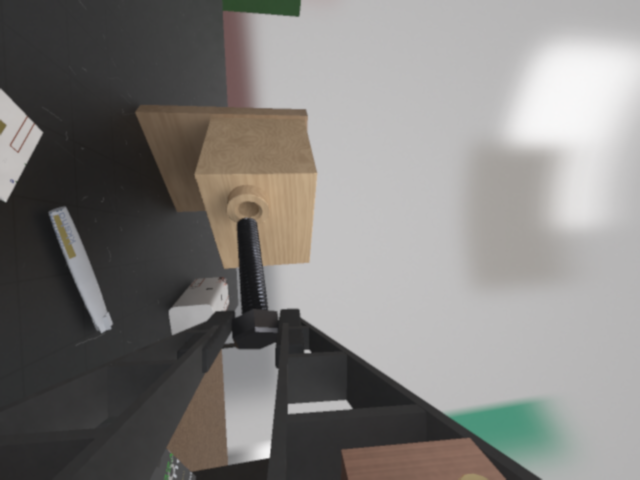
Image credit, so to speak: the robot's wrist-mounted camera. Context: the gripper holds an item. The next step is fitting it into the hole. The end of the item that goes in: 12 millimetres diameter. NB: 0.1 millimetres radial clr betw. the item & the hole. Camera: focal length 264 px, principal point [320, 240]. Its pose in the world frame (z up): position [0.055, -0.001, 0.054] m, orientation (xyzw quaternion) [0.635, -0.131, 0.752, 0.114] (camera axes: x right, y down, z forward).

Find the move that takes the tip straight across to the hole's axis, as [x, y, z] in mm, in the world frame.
[-1.0, 1.8, 0.9]

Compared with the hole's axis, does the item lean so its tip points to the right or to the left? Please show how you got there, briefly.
Tip at [247, 224]
50 mm back along its center line: [254, 300]
If it were straight, that would be at [242, 301]
The difference has a component of 11.2 px to the right
At about 2.28 px/mm, that's 11.2 / 2.28 = 4.9 mm
Its back end leans asin(4.9 / 50) = 6° that way, so its tip points to the left
=> left

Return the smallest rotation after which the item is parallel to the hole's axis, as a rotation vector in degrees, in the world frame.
[3, -5, 0]

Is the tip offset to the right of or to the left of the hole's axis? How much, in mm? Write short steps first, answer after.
Tip at [247, 224], hole at [248, 211]
Gap along the axis ≈ 8.6 mm
Pushed straight in, it lands at [247, 214]
Its miss has a component of 1.0 px to the left
Scale that way ≈ 1.75 px/mm
Offset = 1.0 / 1.75 = 0.6 mm
=> left, 0.6 mm

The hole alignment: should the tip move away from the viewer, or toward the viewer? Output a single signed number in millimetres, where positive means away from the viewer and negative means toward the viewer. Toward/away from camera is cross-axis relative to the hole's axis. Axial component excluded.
-2.2

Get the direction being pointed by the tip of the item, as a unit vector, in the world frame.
[0.88, 0.47, -0.10]

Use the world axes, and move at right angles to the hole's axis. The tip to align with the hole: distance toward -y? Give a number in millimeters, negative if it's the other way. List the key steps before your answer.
Move to the right ≈ 0.6 mm, along [0.07, -0.13, 0.99]
Move away from the viewer ≈ -2.2 mm, along [0.46, -0.87, -0.15]
y: 0.6 × -0.13 + -2.2 × -0.87 = 1.8 mm
=> -1.8

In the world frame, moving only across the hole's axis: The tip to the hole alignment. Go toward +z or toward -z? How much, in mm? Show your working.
Move to the right ≈ 0.6 mm, along [0.07, -0.13, 0.99]
Move away from the viewer ≈ -2.2 mm, along [0.46, -0.87, -0.15]
z: 0.6 × 0.99 + -2.2 × -0.15 = 0.9 mm
=> +z, 0.9 mm
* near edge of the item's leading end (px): [247, 216]
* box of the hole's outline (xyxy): [237, 203, 259, 219]
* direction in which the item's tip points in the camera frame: [-0.24, -0.73, 0.64]
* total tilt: 6 degrees
